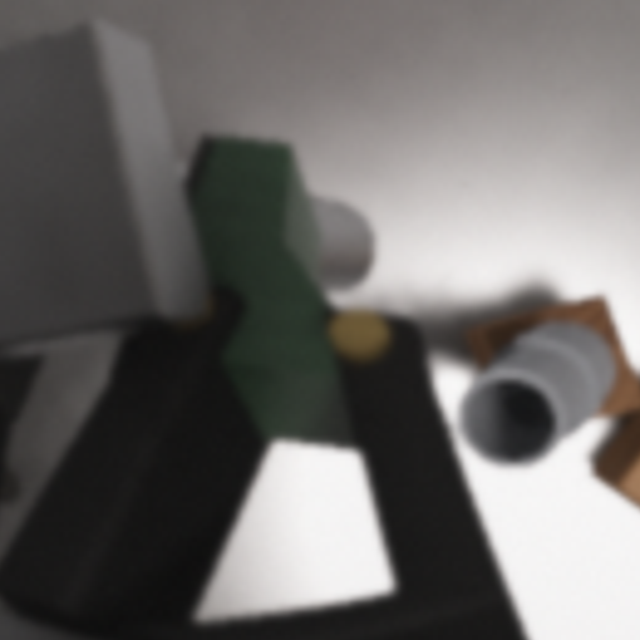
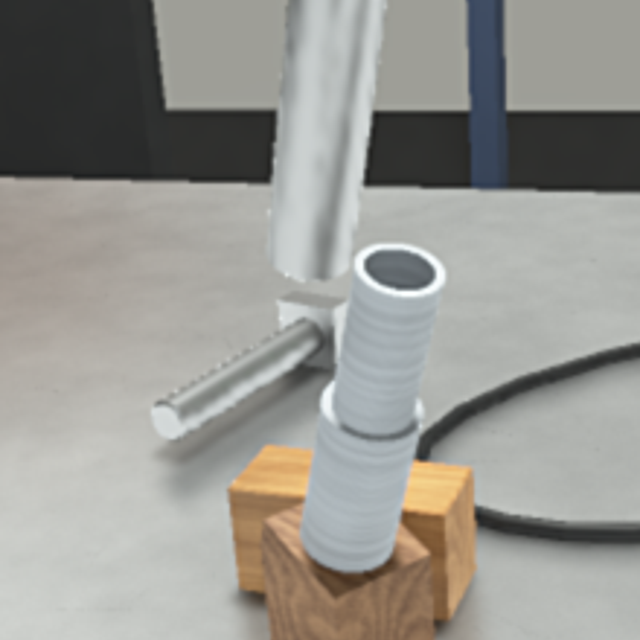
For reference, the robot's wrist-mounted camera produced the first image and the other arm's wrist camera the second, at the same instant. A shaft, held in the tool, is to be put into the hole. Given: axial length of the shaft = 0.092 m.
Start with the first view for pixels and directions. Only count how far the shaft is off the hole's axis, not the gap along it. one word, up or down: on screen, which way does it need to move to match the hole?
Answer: down
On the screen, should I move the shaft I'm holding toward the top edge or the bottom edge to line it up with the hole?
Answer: bottom
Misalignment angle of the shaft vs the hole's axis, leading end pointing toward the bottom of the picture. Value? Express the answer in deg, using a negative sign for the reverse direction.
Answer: 2
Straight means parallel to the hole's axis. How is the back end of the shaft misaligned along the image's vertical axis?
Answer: Tilted up
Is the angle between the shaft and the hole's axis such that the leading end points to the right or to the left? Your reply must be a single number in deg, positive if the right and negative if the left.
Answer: 1
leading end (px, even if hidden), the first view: [333, 246]
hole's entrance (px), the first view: [510, 420]
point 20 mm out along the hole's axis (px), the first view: [488, 440]
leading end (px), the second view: [308, 260]
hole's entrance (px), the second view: [400, 269]
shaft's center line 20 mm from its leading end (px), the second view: [319, 158]
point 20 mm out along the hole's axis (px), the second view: [417, 182]
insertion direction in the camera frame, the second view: [-0.11, 0.76, 0.64]
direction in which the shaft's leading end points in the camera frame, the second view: [-0.08, 0.75, 0.66]
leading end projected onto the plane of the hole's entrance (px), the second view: [294, 356]
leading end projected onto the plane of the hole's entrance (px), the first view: [369, 246]
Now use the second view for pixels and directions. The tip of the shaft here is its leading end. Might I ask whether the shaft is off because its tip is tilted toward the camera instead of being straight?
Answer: No
